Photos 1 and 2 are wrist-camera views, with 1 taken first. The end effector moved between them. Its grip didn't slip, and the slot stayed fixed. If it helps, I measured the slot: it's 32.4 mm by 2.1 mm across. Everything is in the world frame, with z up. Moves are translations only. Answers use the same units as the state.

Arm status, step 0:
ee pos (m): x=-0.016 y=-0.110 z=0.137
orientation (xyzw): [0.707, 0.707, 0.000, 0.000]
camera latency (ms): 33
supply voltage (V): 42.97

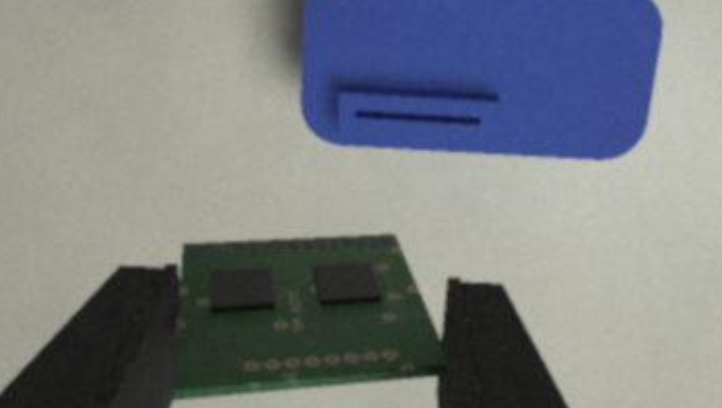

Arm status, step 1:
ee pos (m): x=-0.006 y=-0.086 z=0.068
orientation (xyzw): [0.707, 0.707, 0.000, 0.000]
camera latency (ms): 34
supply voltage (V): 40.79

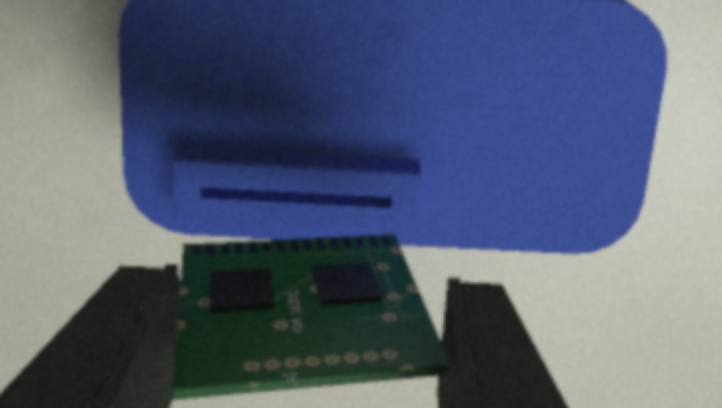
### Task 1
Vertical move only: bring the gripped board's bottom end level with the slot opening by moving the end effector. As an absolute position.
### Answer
x=-0.006 y=-0.086 z=0.053
